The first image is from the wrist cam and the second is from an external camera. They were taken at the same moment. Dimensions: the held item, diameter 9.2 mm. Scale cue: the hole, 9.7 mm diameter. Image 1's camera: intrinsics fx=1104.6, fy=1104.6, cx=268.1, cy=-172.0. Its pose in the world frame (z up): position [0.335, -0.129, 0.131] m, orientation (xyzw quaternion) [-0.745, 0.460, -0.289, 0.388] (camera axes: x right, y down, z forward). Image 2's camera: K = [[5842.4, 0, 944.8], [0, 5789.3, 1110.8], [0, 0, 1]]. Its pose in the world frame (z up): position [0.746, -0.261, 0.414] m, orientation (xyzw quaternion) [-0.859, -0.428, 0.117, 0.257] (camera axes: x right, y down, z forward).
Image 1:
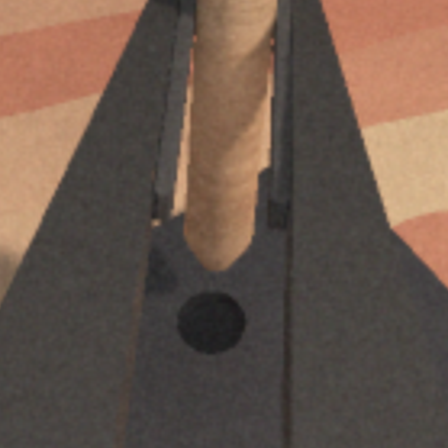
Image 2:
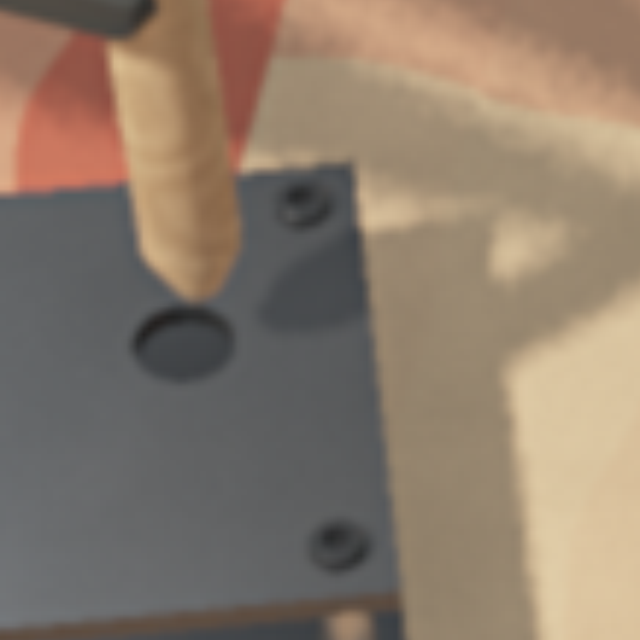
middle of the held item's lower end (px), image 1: [216, 256]
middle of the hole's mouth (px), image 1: [211, 321]
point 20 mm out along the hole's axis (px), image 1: [218, 228]
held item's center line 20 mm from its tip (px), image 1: [224, 158]
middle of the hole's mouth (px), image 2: [184, 343]
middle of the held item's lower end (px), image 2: [198, 280]
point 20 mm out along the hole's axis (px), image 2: [164, 201]
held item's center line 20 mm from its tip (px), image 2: [175, 132]
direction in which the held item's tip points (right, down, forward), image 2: [0.00, 0.55, 0.84]
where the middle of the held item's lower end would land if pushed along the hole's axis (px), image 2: [208, 354]
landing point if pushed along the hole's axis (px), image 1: [212, 304]
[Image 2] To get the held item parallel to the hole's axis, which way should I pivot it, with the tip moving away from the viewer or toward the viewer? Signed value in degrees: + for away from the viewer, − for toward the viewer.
1
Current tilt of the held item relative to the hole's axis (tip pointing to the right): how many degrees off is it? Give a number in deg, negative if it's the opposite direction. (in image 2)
1
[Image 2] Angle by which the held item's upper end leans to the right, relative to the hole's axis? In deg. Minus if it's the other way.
-1
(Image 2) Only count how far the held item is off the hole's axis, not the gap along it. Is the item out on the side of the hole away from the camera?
No
